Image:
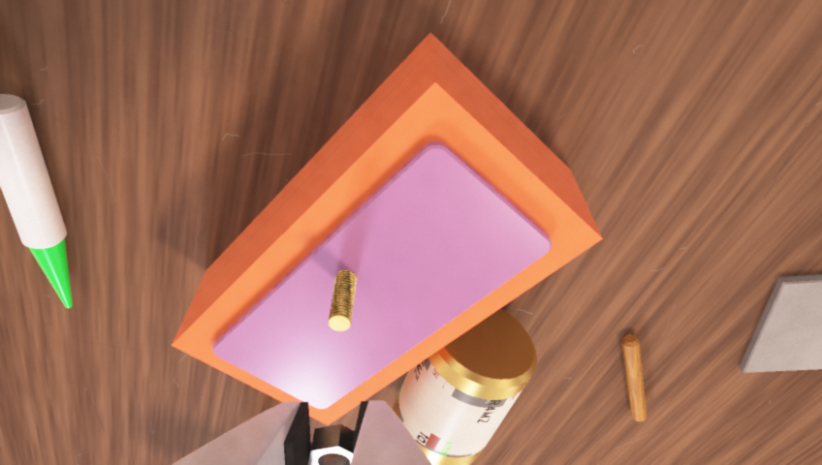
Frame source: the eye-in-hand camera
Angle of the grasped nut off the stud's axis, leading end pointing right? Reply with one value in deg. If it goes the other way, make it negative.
0
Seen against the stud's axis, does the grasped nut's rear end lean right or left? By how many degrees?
0 degrees
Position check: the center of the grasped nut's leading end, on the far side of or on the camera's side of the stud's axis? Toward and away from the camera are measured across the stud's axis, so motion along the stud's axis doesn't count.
Camera's side
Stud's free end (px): (339, 323)
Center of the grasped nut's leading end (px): (336, 438)
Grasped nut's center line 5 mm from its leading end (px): (334, 461)
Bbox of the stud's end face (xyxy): [328, 315, 350, 331]
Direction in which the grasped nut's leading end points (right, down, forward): [0.01, -0.60, 0.80]
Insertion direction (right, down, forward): [0.01, -0.60, 0.80]
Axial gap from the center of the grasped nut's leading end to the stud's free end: 33.8 mm
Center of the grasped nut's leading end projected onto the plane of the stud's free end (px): (351, 316)
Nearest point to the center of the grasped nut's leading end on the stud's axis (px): (321, 445)
